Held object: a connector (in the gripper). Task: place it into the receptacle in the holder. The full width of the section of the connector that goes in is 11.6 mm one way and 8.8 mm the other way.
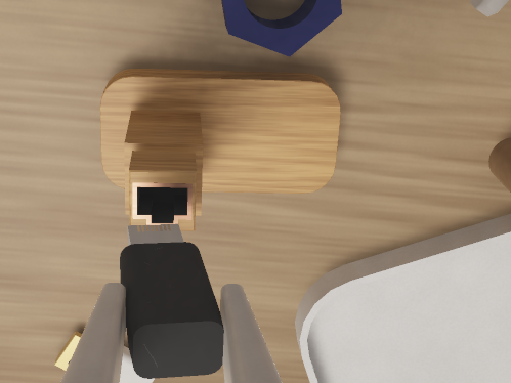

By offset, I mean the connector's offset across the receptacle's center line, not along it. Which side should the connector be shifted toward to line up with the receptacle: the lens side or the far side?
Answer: the lens side
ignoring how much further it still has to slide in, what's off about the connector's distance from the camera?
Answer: it's too far
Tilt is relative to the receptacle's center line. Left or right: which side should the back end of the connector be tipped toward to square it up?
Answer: Left
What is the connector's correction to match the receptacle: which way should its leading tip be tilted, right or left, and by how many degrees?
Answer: Right, 7 degrees
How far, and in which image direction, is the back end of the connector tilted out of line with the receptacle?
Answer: 7° to the right
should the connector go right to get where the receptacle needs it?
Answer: yes
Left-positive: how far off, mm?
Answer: 1.7 mm
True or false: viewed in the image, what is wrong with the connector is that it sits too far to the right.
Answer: False
